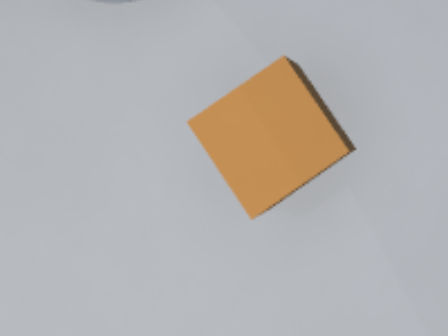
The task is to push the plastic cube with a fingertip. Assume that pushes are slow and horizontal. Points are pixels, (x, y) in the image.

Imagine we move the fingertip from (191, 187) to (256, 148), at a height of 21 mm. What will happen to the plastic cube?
It slides along with almost no turn.

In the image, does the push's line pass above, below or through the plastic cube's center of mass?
Through it

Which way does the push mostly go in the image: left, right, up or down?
right
